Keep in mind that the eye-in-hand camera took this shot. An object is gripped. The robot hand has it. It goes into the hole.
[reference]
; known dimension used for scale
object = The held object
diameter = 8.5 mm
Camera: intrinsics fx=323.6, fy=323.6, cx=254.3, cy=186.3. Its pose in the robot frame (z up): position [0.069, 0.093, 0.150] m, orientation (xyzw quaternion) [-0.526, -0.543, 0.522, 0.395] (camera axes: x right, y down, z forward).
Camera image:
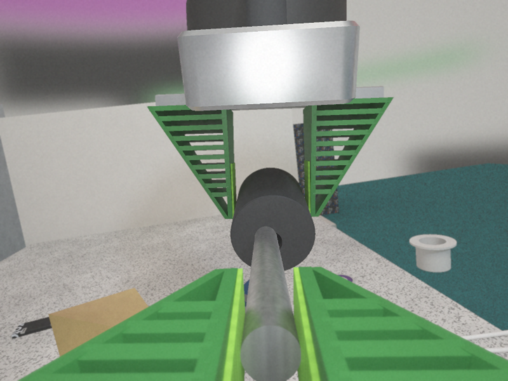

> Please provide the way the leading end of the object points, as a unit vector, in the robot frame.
[-0.99, -0.12, -0.10]
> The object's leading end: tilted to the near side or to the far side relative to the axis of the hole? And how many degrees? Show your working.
Leading end at (265, 237)
50 mm back along its center line: (267, 280)
If it were straight, that would be at (267, 330)
The difference has a component of 45.2 px to the near side
At about 3.52 px/mm, that's 45.2 / 3.52 = 12.8 mm
Its rear end leans asin(12.8 / 50) = 15° that way, so its leading end points to the far side
Answer: far side, 15°
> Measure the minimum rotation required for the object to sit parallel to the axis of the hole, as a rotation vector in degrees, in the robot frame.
[-2, 15, -2]
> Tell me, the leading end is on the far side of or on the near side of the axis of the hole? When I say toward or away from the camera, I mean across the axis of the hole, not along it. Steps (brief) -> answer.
Leading end at (265, 237), hole at (270, 242)
Gap along the axis ≈ 8.0 mm
Pushed straight in, it lands at (265, 228)
Its miss has a component of 14.2 px to the near side
Scale that way ≈ 2.18 px/mm
Offset = 14.2 / 2.18 = 6.5 mm
Answer: near side
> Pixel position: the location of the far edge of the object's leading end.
(266, 248)
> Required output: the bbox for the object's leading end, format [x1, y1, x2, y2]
[254, 226, 276, 247]
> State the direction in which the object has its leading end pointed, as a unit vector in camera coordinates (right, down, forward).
[0.03, -0.05, 1.00]
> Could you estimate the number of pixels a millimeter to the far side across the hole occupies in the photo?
2.1
